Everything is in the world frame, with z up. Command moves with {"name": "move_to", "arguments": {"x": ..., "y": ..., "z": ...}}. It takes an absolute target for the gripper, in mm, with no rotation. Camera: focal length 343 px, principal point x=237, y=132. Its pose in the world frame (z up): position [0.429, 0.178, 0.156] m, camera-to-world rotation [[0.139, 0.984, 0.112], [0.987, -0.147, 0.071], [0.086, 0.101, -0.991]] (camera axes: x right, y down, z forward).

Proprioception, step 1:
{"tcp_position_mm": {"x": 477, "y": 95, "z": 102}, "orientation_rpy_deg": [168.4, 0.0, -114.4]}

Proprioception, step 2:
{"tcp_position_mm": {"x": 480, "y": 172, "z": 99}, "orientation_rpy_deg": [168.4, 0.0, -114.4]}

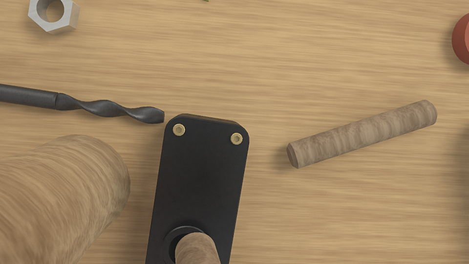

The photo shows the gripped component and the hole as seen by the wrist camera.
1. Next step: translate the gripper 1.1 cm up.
{"name": "move_to", "arguments": {"x": 480, "y": 172, "z": 110}}
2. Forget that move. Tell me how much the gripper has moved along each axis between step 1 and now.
{"x": 3, "y": 77, "z": -3}
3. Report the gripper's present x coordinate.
480
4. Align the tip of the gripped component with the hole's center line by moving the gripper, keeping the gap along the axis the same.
{"name": "move_to", "arguments": {"x": 492, "y": 166, "z": 99}}
